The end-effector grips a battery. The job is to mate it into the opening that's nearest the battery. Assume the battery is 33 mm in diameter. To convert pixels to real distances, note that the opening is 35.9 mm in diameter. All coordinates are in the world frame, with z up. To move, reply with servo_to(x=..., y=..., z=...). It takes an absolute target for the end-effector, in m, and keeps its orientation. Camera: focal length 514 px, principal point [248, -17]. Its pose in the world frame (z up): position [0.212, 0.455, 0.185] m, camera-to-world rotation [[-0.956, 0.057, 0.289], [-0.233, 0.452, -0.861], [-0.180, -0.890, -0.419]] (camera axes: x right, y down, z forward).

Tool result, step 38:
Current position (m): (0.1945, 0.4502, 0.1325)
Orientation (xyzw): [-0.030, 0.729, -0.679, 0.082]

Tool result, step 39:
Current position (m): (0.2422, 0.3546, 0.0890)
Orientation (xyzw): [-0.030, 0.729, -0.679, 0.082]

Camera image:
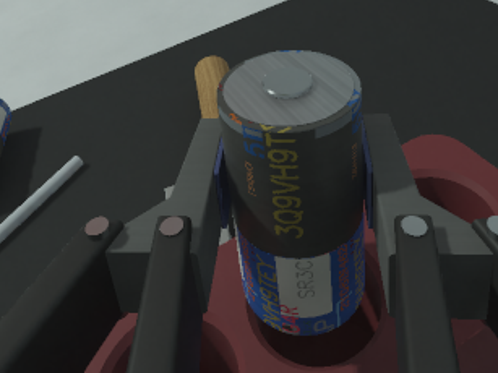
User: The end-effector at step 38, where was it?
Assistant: (0.1945, 0.4502, 0.1325)
